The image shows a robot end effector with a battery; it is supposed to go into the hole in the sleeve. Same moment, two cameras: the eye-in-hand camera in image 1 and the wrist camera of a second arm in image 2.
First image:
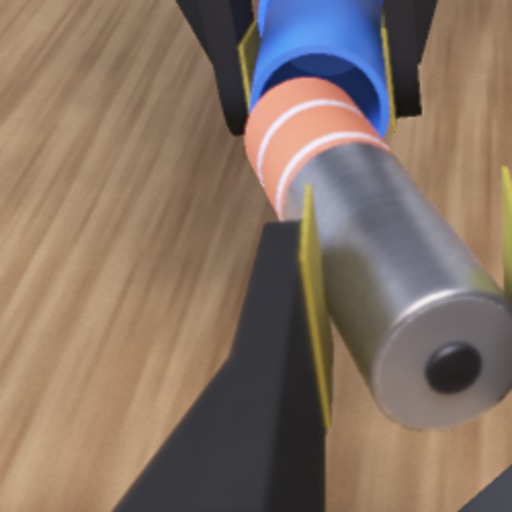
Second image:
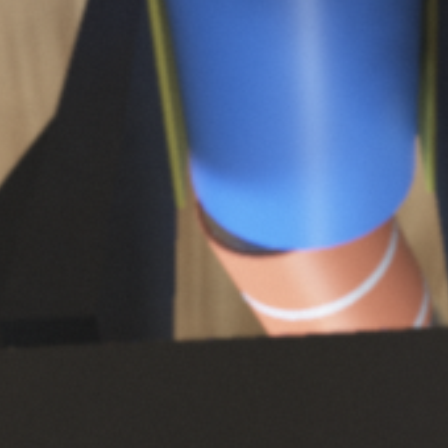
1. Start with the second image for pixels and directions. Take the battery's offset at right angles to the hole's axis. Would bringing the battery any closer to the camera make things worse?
No

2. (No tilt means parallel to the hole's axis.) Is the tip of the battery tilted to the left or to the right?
The tip is tilted to the left.

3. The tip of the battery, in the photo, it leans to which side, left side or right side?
left

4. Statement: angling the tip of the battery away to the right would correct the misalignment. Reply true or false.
true

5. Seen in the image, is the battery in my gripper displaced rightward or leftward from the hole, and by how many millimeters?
Leftward, 2.6 mm

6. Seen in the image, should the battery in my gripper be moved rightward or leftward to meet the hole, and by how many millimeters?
Rightward, 2.6 mm

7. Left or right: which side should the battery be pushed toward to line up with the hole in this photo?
right
